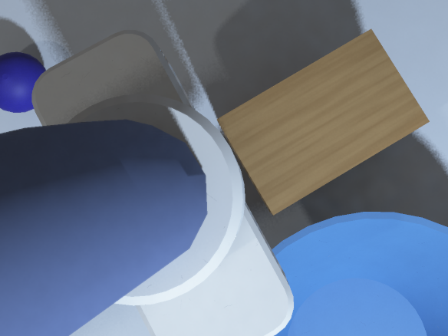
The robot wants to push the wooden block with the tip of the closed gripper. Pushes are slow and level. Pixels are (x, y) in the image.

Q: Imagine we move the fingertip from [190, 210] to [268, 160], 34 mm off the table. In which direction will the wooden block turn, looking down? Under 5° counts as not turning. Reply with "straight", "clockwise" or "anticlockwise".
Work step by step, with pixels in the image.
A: In the image, it goes mostly right.
The center of mass is at [315, 129].
The push's line passes through the center of mass.
Pushing right, through the center of mass, slides it with almost no turn.
Answer: straight
